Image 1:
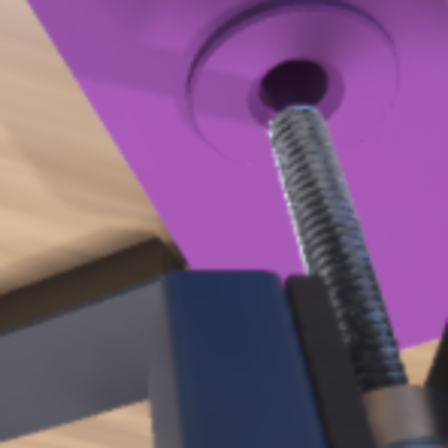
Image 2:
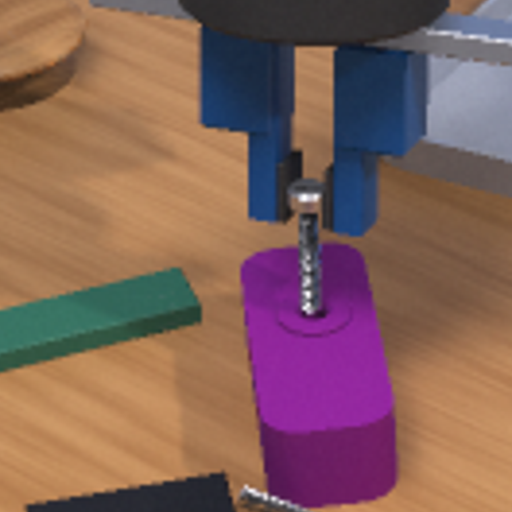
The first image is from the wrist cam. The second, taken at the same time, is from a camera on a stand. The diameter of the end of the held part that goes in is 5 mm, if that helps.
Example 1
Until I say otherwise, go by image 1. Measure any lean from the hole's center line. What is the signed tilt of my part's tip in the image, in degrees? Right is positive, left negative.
-2°
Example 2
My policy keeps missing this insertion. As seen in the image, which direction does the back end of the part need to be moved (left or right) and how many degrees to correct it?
Left, 2 degrees
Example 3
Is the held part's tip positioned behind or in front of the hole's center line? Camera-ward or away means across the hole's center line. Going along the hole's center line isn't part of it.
behind
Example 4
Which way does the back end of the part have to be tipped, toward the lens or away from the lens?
Away from the lens
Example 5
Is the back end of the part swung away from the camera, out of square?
No
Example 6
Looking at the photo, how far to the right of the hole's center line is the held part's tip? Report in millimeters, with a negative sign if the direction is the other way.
-0.7
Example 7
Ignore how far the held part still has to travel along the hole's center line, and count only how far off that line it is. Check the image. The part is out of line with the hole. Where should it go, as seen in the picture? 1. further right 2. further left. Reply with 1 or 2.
1
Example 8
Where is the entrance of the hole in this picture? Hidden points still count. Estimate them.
(296, 95)
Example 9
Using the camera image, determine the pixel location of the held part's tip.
(295, 125)
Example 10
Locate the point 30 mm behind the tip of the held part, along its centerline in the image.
(384, 432)
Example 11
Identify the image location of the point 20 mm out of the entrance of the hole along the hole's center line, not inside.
(343, 282)
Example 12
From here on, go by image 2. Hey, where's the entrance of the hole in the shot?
(314, 310)
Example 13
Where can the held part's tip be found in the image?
(311, 307)
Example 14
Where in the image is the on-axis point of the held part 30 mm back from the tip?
(307, 201)
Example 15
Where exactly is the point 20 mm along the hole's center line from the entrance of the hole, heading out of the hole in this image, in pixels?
(309, 242)
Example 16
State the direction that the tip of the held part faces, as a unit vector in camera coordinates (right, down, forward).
[0.00, 0.84, 0.55]
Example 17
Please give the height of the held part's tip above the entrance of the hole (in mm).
2.0 mm
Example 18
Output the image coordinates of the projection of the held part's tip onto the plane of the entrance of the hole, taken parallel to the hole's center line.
(311, 313)
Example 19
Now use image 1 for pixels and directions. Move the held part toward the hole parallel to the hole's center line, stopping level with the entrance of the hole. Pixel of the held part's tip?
(291, 110)
